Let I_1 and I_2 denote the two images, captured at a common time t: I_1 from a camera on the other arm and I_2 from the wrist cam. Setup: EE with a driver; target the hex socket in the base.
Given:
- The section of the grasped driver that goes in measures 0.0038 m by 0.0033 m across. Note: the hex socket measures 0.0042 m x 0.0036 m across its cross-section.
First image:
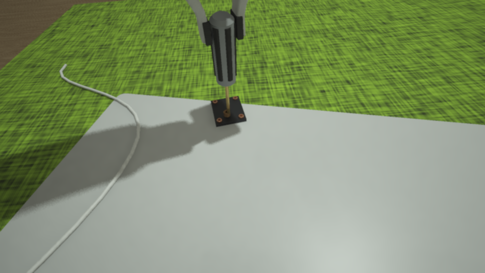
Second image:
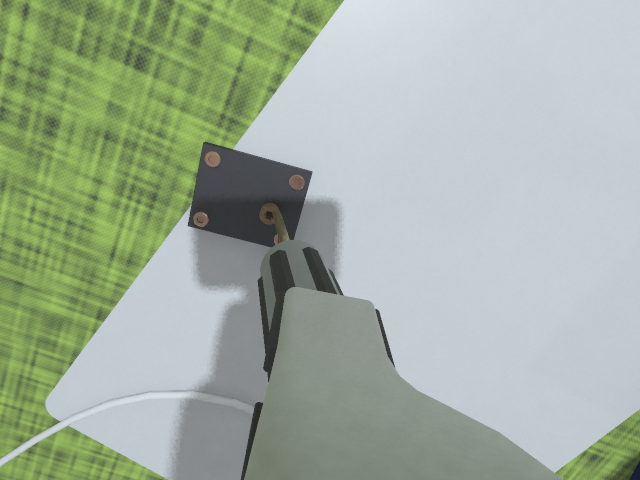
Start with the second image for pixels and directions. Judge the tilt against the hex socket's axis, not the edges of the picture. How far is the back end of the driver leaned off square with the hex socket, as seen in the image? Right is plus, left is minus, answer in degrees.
10°

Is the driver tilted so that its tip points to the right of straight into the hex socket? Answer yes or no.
no

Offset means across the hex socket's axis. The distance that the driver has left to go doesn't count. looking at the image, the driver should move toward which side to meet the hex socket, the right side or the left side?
the left side

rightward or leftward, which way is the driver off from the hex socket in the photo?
rightward

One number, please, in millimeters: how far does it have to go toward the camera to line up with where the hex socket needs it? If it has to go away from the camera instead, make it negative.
-1.9 mm

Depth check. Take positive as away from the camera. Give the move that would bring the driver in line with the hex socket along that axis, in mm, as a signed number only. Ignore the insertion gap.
+1.9

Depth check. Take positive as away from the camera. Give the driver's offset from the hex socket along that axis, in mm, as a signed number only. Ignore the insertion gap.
-1.9
